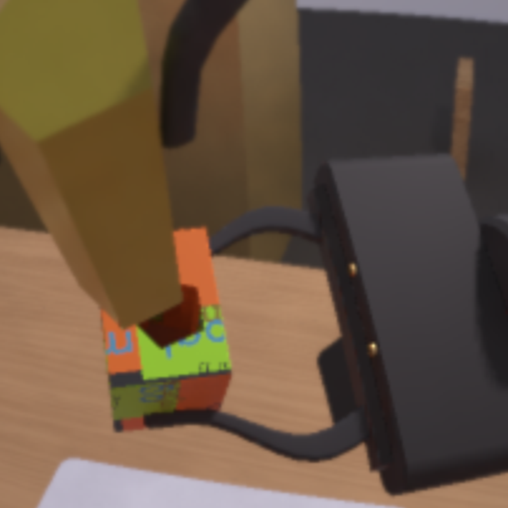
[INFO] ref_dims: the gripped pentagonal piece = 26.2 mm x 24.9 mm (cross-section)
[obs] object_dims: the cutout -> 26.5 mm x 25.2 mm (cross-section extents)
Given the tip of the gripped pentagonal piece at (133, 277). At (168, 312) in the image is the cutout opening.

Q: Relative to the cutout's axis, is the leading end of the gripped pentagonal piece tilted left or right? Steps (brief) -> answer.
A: Leading end at (133, 277)
50 mm back along its center line: (108, 199)
If it were straight, that would be at (131, 164)
The difference has a component of 21.2 px left
At about 5.23 px/mm, that's 21.2 / 5.23 = 4.1 mm
Its tail end leans asin(4.1 / 50) = 5° that way, so its leading end points right
Answer: Right
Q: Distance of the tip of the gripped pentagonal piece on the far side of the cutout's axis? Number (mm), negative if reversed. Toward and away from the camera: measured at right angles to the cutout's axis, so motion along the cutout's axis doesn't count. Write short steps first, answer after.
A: Leading end at (133, 277), cutout at (168, 312)
Gap along the axis ≈ 70.8 mm
Pushed straight in, it lands at (134, 371)
Its miss has a component of 60.6 px to the near side
Scale that way ≈ 2.79 px/mm
Offset = 60.6 / 2.79 = 21.7 mm
Answer: -21.7
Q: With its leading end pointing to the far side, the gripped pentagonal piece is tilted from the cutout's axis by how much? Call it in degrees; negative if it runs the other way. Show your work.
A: If it were straight, the gripped pentagonal piece would be seen about 26° from end-on
It's seen about 18° from end-on
Its tail end leans 26 - 18 = 8° to the near side, so its leading end points to the far side
Answer: +8
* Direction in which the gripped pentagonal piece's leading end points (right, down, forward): [0.13, 0.31, 0.94]
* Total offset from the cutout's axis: 24.1 mm
